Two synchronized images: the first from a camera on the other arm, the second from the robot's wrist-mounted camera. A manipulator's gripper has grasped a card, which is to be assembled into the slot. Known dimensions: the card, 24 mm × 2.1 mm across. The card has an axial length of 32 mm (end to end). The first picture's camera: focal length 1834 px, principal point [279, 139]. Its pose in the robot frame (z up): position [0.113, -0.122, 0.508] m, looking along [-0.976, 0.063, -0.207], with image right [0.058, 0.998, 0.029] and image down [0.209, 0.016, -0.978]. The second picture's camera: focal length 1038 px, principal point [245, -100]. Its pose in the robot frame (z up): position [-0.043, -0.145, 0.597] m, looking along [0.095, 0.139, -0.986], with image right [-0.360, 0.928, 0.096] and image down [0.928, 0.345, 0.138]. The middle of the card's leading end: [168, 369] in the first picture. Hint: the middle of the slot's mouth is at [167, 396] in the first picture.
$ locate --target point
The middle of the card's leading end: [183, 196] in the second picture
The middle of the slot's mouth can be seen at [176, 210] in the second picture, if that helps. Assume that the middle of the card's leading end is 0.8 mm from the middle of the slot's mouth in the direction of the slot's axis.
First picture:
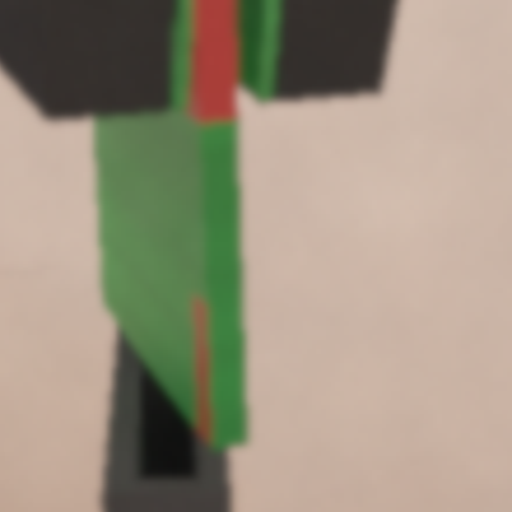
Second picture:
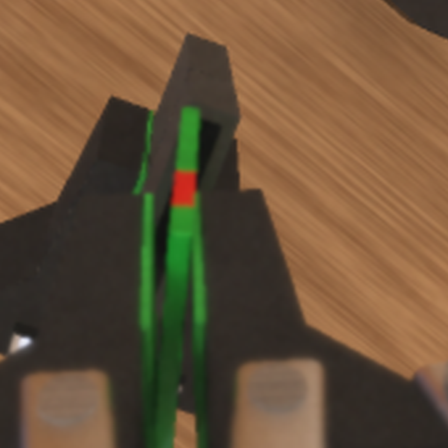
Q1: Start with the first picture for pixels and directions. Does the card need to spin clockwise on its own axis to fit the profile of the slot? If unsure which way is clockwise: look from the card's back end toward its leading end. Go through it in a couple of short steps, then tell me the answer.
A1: Across its leading end, its midline runs from [151, 372] to [185, 367]
Matched to the slot, that would run from [151, 370] to [186, 368]
So it's rolled about 16° counterclockwise
=> yes
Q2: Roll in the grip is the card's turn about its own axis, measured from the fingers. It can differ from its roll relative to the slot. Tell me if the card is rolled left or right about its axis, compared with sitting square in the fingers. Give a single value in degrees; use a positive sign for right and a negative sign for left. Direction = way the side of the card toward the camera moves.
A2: -5
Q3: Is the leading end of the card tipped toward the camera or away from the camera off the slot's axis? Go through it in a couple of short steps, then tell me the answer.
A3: Leading end at [168, 369]
10 mm back along its center line: [161, 211]
If it were straight, that would be at [166, 208]
The difference has a component of 2.7 px toward the camera
At about 4.14 px/mm, that's 2.7 / 4.14 = 0.7 mm
Its back end leans asin(0.7 / 10) = 4° that way, so its leading end points away from the camera
=> away
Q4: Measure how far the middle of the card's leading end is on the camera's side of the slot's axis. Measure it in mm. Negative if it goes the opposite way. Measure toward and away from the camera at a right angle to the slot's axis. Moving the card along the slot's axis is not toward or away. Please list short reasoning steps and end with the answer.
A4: The first picture: leading end at [168, 369], slot at [167, 396]
The second picture: leading end at [183, 196], slot at [176, 210]
Let g be the gap along the axis, d the offset away from the first picture's camera, and s the offset to the right in the first picture
s ≈ 0.1 mm
In the first picture it looks 1.6 mm out along the axis: 0.94 g + 0.34 d = 1.6
In the second picture it looks -1.7 mm out along the axis: 0.41 g - 0.85 d + 0.33 s = -1.7
Solving: g = 0.8 mm, d = 2.4 mm
=> -2.4
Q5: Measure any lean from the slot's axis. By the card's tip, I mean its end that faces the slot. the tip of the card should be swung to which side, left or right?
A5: left
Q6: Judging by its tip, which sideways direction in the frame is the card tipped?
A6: Right
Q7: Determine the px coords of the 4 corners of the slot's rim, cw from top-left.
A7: [143, 331], [192, 330], [197, 478], [135, 479]
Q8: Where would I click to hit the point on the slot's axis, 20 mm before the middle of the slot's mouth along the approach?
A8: [163, 61]
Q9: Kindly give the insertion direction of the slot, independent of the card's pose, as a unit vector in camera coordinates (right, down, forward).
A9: [0.00, 0.98, 0.21]
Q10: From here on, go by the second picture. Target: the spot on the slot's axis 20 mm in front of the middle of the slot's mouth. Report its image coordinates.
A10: [177, 287]
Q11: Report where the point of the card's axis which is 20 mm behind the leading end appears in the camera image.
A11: [176, 281]
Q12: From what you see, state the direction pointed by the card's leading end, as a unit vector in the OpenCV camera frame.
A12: [-0.02, -0.18, 0.98]
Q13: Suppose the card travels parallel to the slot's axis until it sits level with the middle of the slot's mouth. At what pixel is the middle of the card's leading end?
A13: [183, 193]
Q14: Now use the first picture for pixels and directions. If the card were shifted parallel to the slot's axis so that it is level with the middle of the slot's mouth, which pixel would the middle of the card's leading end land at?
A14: [168, 383]
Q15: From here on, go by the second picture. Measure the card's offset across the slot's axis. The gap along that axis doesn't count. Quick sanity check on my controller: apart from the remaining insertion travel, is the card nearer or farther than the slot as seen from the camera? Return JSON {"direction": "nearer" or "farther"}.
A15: {"direction": "nearer"}
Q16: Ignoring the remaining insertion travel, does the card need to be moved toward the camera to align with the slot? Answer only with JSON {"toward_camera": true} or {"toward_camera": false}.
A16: {"toward_camera": false}
